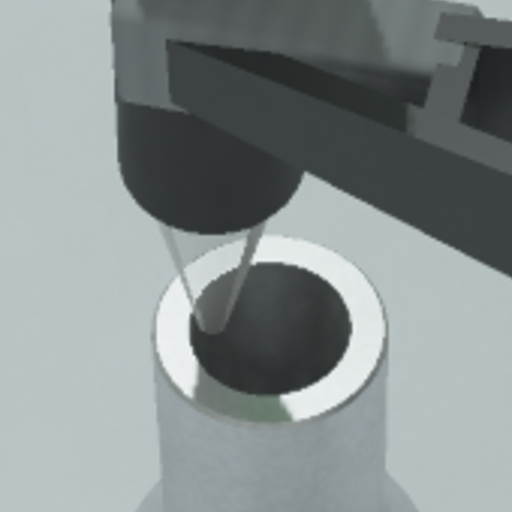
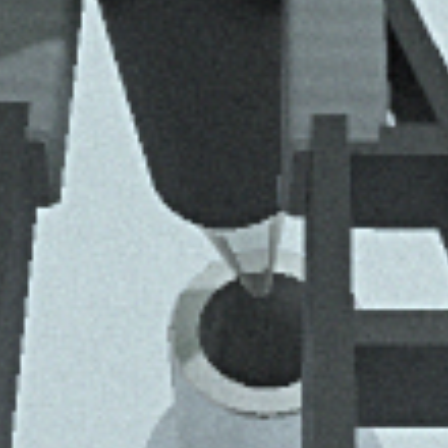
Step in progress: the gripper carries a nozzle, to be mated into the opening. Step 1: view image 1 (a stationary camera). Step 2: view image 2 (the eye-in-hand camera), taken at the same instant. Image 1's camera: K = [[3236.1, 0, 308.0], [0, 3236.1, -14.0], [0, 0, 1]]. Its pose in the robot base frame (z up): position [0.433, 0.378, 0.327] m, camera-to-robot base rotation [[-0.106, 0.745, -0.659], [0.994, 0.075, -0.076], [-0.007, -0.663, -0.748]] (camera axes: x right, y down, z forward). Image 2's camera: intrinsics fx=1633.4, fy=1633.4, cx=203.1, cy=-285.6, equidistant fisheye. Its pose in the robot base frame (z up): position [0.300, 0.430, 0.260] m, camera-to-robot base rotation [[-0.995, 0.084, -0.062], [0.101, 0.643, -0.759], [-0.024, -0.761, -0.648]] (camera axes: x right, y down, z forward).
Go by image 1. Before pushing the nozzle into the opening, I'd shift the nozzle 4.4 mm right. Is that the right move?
Not yet. Swing the nozzle's upper end 6° farther from the camera, pivoting on its leading end. Then make that move, and guide it straight in.
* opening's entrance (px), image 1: (269, 327)
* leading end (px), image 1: (212, 322)
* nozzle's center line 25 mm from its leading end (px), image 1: (212, 146)
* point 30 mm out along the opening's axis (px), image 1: (263, 74)
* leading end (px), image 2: (259, 287)
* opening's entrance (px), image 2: (266, 329)
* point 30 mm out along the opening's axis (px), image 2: (268, 148)
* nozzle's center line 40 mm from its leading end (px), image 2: (205, 48)
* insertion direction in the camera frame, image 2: [0.02, 0.76, 0.65]
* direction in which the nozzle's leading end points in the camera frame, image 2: [0.13, 0.72, 0.68]
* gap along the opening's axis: 0.3 mm
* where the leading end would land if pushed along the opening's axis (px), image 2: (259, 288)
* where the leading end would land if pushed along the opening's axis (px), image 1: (212, 324)
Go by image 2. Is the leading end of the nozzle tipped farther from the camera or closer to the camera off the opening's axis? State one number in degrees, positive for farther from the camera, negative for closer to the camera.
3
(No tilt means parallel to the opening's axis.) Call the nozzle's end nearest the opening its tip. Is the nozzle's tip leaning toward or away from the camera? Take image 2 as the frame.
It's leaning away from the camera.
